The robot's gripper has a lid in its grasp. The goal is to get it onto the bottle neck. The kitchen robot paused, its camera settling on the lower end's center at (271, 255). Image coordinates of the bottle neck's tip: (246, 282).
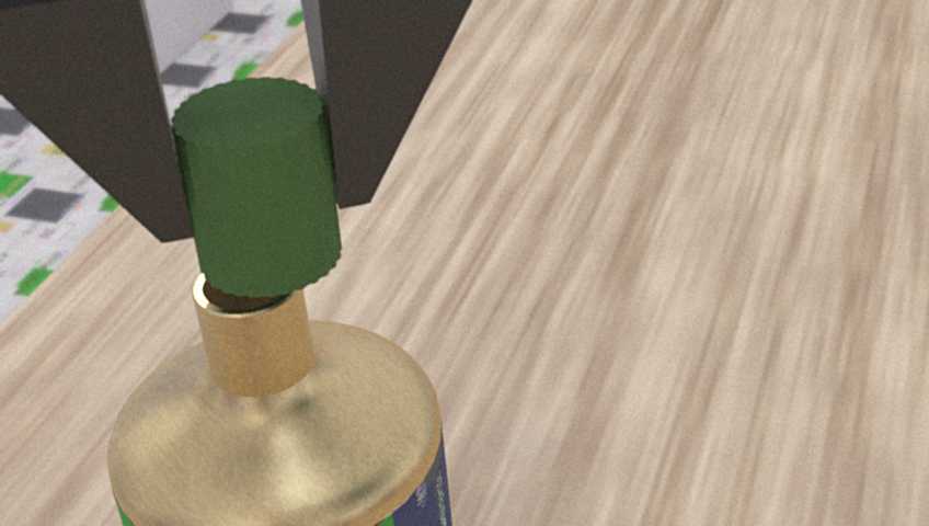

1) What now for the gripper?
Shift the lid 5 mm left and 1 mm to the near side. Then guide it straight on.
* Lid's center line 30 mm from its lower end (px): (248, 115)
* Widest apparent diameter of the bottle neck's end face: 106 px
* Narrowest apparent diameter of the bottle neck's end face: 59 px
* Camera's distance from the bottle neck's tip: 26.2 cm
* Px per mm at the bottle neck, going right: 5.3
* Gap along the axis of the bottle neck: 5 mm
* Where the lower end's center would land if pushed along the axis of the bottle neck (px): (274, 276)
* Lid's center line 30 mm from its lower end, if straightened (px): (246, 116)
